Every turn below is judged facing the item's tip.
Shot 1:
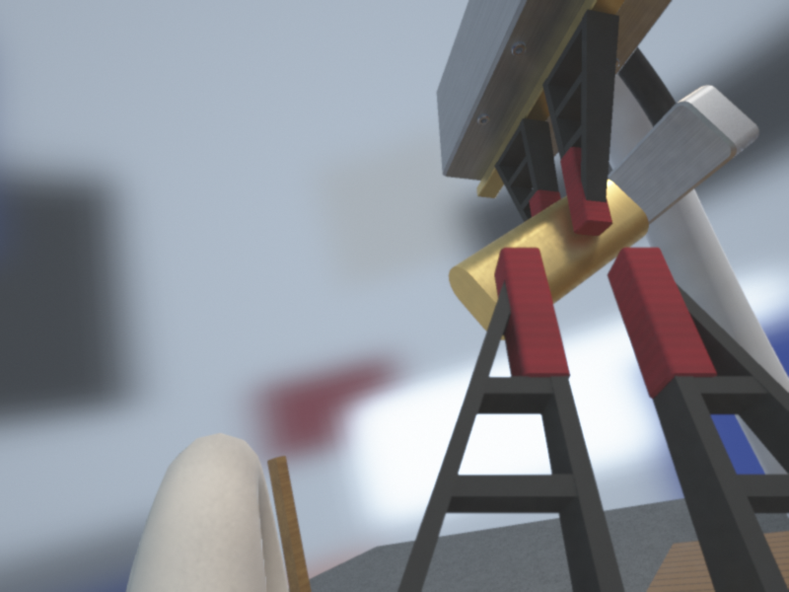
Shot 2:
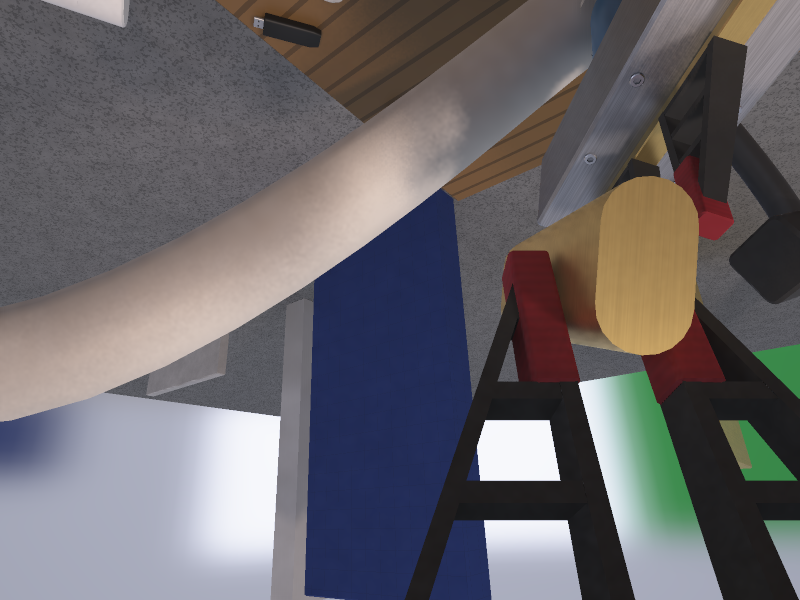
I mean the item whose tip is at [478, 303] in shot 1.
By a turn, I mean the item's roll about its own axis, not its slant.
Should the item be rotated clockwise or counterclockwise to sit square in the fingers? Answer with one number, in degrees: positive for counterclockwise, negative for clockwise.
-4
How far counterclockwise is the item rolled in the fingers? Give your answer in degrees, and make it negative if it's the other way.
+4
